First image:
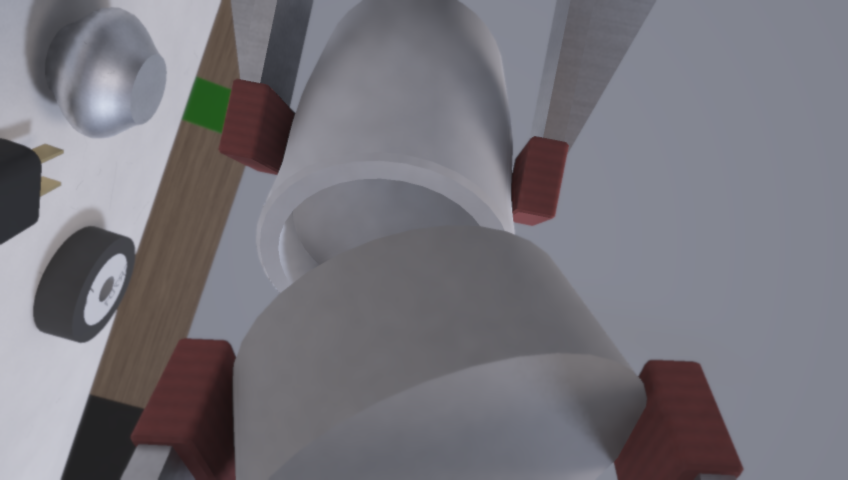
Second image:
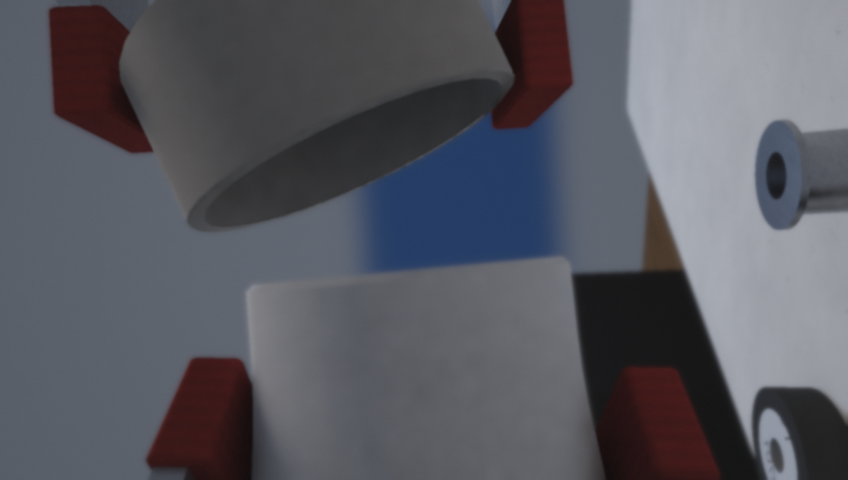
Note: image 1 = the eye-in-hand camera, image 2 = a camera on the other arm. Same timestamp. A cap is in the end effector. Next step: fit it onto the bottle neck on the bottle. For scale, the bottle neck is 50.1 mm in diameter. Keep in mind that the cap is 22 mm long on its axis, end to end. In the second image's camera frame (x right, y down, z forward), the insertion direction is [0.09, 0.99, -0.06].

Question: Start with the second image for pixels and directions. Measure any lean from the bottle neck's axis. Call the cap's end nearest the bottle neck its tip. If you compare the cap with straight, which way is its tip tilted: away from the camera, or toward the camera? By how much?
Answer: Away from the camera, 2 degrees

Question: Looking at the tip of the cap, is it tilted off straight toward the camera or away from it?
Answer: Away

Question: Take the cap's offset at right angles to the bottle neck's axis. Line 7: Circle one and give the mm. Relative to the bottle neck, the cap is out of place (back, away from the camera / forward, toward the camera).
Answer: Back, away from the camera, 2 mm

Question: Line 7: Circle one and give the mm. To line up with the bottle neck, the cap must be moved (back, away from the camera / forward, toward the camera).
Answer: Forward, toward the camera, 2 mm

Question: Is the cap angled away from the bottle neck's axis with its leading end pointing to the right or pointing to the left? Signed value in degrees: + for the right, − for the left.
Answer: 20

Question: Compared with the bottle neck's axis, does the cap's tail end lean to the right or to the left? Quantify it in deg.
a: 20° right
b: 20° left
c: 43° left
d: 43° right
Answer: b

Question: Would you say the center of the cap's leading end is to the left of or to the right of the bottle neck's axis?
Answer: Left

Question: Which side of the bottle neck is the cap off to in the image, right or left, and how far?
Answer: Left, 6 mm
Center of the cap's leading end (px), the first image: [412, 357]
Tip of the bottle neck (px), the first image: [385, 266]
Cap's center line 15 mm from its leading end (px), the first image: [441, 439]
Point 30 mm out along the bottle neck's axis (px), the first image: [364, 409]
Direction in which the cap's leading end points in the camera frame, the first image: [-0.30, -0.63, 0.72]
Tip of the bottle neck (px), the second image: [409, 270]
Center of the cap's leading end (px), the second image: [359, 161]
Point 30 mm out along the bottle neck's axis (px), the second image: [392, 89]
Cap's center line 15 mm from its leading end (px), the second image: [321, 79]
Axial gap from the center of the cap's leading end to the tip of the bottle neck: 19 mm
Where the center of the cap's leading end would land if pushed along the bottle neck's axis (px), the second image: [369, 274]
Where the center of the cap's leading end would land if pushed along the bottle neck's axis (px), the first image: [419, 276]
